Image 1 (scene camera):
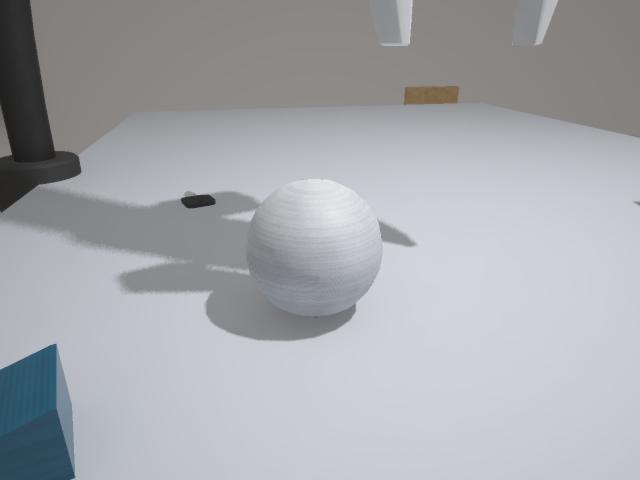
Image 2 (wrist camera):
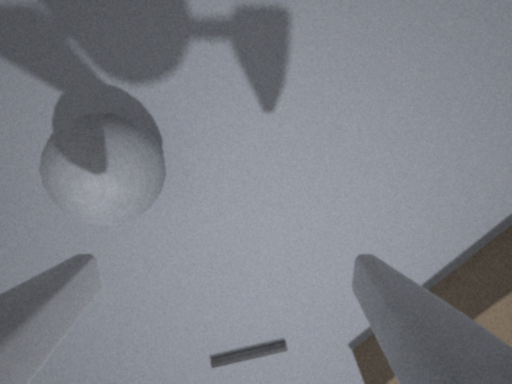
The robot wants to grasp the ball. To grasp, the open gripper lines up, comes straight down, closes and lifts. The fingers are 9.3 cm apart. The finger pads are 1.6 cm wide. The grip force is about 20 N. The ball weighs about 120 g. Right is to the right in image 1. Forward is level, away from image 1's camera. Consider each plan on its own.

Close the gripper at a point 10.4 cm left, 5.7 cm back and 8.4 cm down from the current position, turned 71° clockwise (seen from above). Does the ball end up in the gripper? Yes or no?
No

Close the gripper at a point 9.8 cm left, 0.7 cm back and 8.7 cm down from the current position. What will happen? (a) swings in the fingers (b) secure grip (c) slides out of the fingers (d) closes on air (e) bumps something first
c

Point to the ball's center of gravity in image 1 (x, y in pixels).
(313, 247)

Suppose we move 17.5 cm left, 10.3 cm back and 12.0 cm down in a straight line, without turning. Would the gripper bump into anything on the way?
Yes.
